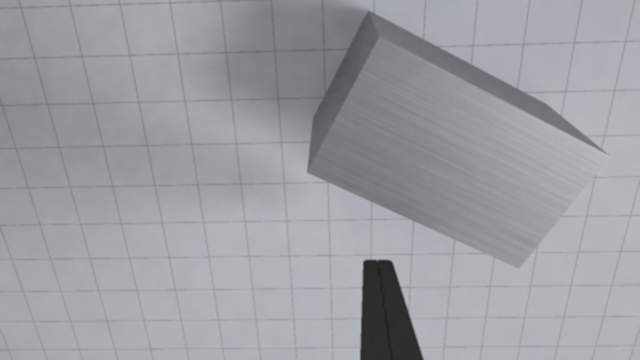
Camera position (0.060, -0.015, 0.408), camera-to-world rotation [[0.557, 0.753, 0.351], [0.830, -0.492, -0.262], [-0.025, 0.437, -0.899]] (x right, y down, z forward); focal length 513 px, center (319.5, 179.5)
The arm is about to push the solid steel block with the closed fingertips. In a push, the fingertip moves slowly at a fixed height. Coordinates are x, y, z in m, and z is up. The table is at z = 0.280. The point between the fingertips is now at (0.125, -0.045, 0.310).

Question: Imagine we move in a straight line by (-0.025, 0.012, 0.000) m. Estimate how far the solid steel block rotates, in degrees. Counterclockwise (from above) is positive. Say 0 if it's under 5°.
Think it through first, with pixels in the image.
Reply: The push goes from (376, 268) to (365, 161).
In the image, it goes mostly up.
The center of mass is at (440, 134). Projected to the push's height, it's at (452, 156).
The push's line passes left of the center of mass.
Pushing up, left of the center of mass, turns it clockwise.
Answer: -20
